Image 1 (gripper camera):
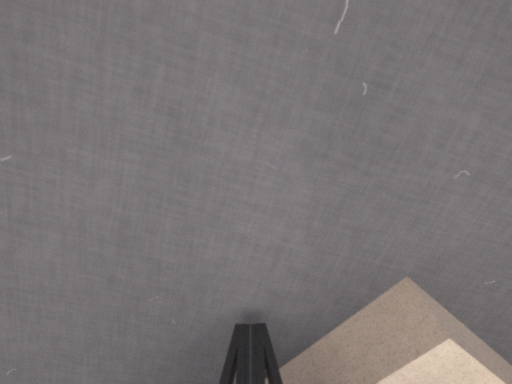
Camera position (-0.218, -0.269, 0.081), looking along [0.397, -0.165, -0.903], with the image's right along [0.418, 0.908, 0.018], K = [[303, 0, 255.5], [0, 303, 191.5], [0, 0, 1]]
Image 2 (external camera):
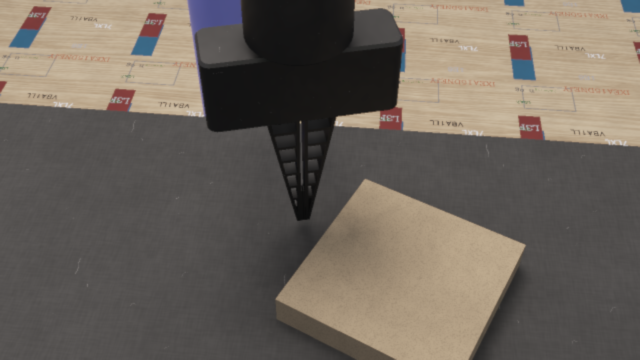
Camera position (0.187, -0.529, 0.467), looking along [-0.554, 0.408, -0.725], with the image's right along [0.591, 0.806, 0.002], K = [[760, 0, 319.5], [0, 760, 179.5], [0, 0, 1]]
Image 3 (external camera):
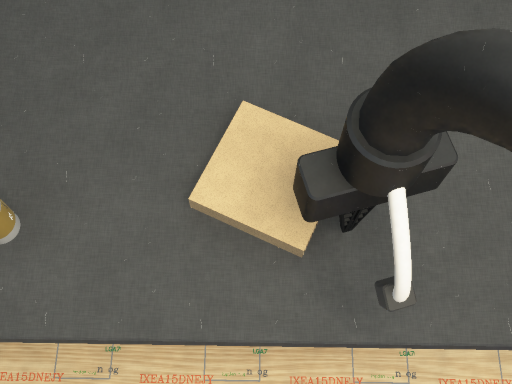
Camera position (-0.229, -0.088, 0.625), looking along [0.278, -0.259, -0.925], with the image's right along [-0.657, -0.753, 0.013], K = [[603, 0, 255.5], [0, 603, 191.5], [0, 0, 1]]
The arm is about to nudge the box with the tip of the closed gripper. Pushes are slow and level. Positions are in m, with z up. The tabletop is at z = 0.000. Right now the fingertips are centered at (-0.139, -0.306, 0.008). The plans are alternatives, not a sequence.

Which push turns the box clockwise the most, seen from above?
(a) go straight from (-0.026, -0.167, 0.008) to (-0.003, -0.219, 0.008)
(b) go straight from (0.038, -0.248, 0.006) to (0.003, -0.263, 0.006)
(a)

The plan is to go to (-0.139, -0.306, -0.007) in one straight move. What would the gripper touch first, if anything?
The table

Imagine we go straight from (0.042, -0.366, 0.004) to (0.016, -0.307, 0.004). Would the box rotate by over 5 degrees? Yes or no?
Yes

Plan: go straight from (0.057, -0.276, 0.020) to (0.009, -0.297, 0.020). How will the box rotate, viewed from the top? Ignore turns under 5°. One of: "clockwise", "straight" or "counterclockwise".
clockwise

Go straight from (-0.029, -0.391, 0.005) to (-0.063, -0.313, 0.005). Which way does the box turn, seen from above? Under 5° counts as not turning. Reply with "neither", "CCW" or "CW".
CW

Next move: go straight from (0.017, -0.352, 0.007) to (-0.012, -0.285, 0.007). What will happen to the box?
It slides, and turns counterclockwise by about 20° (seen from above).

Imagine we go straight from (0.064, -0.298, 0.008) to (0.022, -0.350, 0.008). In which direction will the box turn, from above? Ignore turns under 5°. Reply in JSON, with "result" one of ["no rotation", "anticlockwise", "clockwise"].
{"result": "clockwise"}

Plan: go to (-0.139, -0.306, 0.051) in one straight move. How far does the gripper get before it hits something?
All the way

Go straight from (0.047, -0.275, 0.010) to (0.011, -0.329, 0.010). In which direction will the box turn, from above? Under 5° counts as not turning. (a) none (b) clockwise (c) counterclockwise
b

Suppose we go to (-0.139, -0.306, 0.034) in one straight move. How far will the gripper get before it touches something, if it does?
All the way
